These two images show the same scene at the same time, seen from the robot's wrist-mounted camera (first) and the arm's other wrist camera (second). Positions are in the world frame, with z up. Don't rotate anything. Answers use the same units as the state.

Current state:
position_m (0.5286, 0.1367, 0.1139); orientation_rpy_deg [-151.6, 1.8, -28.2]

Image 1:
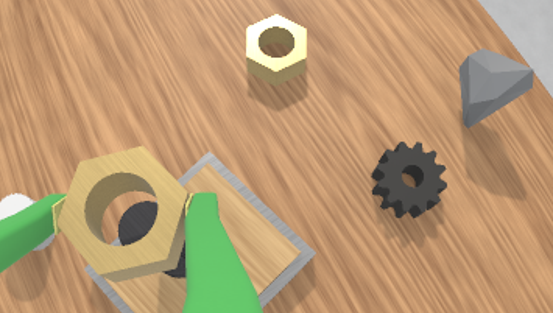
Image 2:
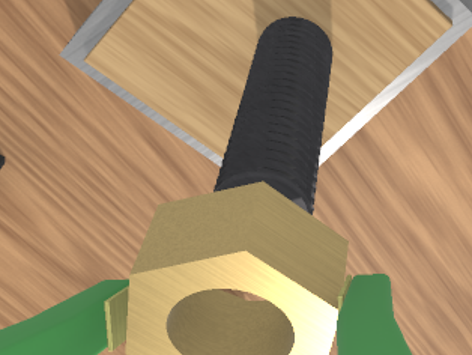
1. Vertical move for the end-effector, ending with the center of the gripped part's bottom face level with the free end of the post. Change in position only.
(0.0000, 0.0000, -0.0176)
